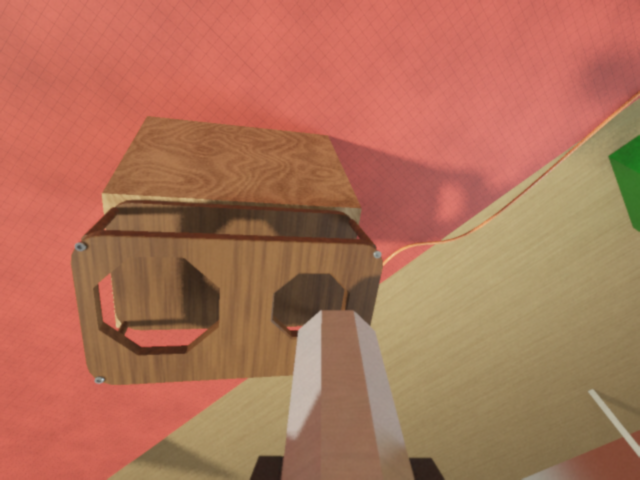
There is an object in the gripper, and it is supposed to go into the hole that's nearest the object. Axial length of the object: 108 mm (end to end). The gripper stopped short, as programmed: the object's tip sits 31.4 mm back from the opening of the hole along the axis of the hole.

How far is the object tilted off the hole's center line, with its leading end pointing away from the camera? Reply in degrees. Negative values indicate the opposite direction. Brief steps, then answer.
If it were straight, the object would be seen about 42° from end-on
It's seen about 33° from end-on
Its rear end leans 42 - 33 = 9° nearer to the camera, so its leading end points further from the camera
Answer: 9

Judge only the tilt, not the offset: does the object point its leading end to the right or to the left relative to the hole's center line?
Right

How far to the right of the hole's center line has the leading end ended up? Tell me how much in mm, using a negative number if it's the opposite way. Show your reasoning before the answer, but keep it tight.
Leading end at [336, 342], hole at [310, 307]
Gap along the axis ≈ 31.4 mm
Pushed straight in, it lands at [322, 307]
Its miss has a component of 11.5 px to the right
Scale that way ≈ 1.76 px/mm
Offset = 11.5 / 1.76 = 6.5 mm
Answer: 6.5

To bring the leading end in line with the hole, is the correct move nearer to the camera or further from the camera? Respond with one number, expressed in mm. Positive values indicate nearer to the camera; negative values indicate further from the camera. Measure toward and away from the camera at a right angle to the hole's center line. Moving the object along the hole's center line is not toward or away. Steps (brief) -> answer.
Leading end at [336, 342], hole at [310, 307]
Gap along the axis ≈ 31.4 mm
Pushed straight in, it lands at [322, 307]
Its miss has a component of 4.1 px further from the camera
Scale that way ≈ 1.44 px/mm
Offset = 4.1 / 1.44 = 2.8 mm
Answer: 2.8

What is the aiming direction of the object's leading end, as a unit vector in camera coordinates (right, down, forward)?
[0.00, -0.30, 0.96]

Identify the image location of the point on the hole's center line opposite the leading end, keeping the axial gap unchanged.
[322, 343]

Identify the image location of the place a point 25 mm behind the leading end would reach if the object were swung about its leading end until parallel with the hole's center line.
[350, 380]

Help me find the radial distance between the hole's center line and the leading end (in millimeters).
7.1
